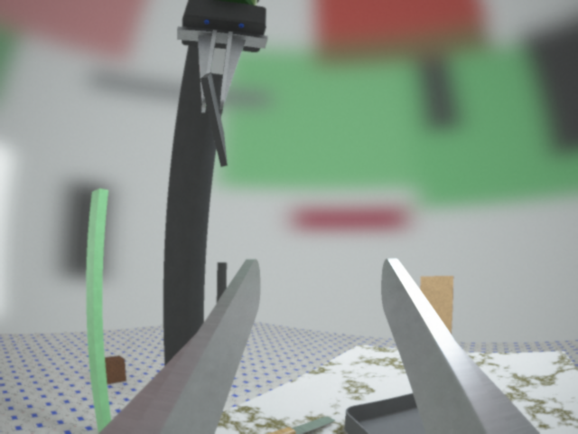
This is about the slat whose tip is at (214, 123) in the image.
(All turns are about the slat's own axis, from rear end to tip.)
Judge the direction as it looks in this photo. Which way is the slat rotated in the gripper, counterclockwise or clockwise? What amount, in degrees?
counterclockwise, 18.5 degrees
